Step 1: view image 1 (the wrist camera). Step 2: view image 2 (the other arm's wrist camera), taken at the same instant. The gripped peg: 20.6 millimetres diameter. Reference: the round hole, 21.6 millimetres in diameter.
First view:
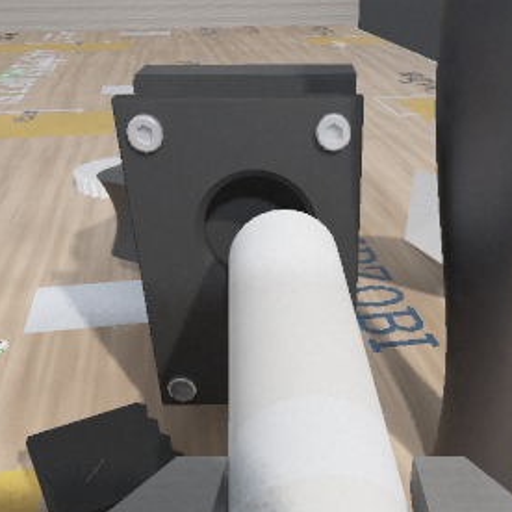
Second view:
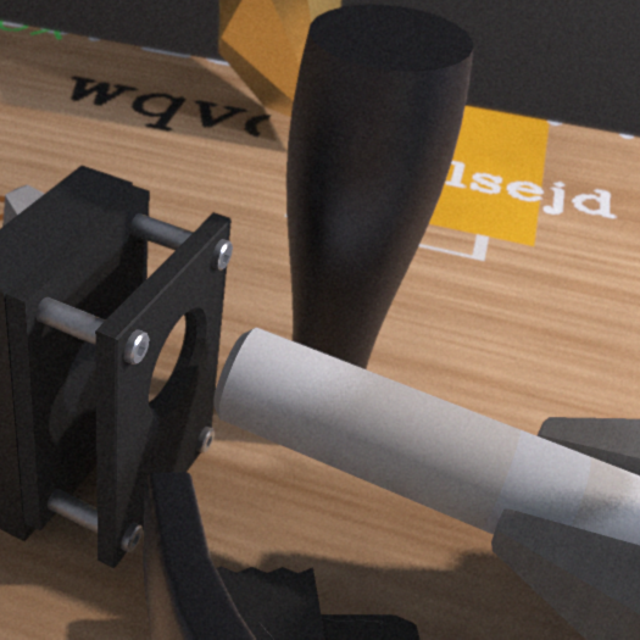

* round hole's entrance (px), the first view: [257, 233]
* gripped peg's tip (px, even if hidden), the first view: [283, 258]
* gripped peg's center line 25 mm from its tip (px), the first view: [292, 328]
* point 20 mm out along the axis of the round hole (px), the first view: [251, 273]
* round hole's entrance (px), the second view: [178, 363]
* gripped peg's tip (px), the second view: [230, 370]
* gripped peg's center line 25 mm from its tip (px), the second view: [344, 416]
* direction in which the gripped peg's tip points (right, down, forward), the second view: [-0.89, -0.35, 0.28]
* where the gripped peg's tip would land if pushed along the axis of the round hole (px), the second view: [190, 354]
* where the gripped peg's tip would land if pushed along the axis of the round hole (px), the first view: [284, 240]

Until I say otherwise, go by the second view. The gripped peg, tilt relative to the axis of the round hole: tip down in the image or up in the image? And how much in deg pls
0.1 deg up

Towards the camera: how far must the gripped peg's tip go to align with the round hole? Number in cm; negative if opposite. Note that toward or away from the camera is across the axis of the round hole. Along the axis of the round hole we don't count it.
0.48

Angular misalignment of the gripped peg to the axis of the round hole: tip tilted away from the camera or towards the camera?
towards

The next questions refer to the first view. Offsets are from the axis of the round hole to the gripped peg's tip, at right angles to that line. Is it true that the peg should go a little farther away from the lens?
No

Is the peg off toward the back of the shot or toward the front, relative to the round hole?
Toward the back

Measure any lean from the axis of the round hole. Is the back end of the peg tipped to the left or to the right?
right
